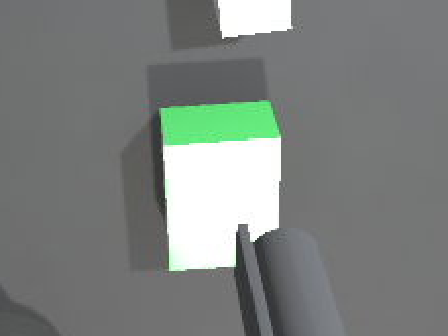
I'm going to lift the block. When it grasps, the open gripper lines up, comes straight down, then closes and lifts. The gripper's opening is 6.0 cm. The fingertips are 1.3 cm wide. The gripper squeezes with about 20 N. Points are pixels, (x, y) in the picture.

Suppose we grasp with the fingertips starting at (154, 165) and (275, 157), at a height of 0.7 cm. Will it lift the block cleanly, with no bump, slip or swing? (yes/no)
yes
